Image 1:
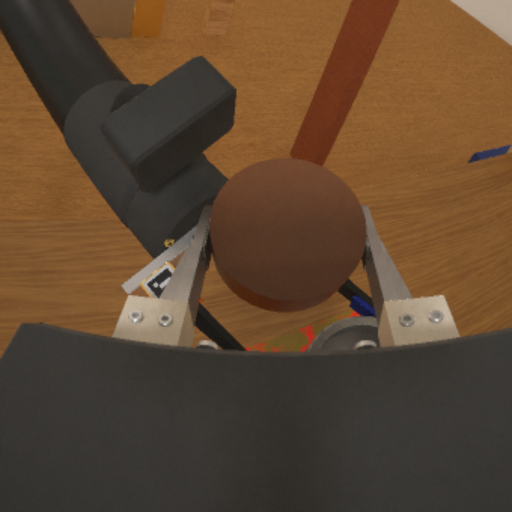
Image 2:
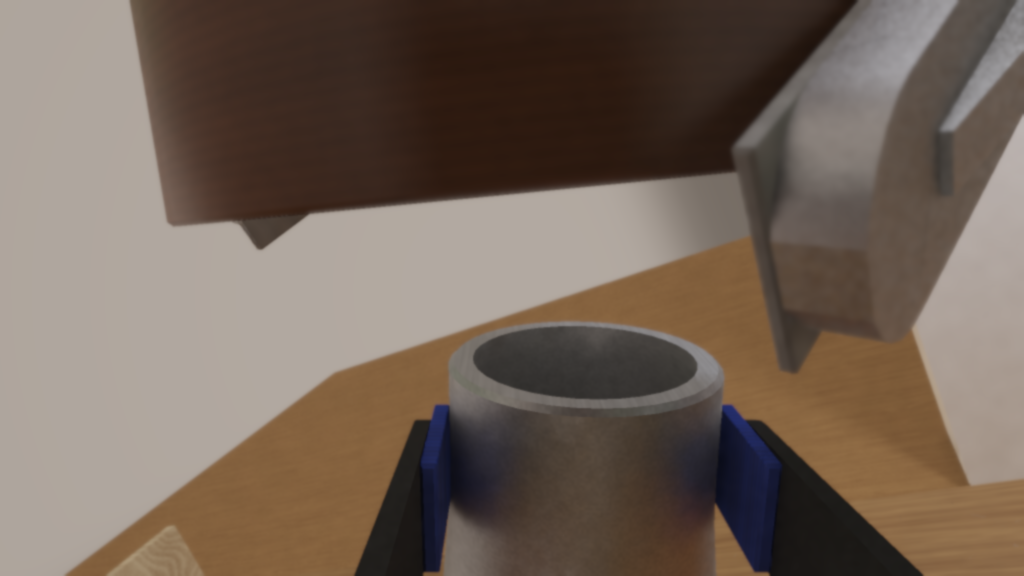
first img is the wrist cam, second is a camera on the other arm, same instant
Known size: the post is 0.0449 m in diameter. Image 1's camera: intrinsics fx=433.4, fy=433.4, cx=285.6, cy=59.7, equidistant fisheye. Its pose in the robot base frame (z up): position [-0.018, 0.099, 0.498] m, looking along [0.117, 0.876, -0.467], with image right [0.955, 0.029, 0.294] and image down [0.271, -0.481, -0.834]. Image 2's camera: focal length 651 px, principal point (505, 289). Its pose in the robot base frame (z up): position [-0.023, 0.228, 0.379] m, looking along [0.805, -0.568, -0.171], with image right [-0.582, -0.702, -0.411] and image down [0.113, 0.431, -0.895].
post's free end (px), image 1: (361, 368)
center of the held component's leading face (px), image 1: (283, 244)
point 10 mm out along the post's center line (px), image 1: (365, 366)
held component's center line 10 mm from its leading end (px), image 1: (286, 233)
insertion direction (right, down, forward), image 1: [0.02, 0.70, 0.72]
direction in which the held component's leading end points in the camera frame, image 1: [-0.11, 0.70, 0.70]
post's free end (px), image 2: (583, 356)
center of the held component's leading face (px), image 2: (528, 192)
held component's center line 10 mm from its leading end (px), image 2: (516, 60)
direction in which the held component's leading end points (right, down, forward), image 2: [0.10, 0.99, 0.14]
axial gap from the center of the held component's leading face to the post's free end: 31.2 mm
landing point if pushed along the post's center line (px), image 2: (525, 544)
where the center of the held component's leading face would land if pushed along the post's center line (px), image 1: (285, 268)
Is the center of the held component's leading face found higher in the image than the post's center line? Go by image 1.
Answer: yes
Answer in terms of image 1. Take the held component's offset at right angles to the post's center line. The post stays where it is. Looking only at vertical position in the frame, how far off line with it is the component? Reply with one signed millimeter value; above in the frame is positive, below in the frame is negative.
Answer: +44.1 mm
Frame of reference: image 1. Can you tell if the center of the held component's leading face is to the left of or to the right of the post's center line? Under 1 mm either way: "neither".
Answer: left
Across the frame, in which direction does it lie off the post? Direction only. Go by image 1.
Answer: left
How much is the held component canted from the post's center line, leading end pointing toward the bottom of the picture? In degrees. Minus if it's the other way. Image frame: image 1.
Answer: 1
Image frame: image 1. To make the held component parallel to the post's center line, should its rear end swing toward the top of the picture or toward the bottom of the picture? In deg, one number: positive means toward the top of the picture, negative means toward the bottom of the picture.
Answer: -1
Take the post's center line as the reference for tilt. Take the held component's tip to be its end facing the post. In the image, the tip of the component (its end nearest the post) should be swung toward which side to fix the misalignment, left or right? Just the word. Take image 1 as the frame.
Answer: right
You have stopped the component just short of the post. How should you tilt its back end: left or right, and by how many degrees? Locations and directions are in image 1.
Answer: Left, 7°
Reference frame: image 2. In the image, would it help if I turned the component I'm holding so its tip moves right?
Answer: No
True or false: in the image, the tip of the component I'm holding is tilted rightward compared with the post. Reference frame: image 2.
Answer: True
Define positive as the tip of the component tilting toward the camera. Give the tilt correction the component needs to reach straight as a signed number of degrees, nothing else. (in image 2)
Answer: -4
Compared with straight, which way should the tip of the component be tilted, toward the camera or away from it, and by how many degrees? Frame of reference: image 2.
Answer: Away from the camera, 4°
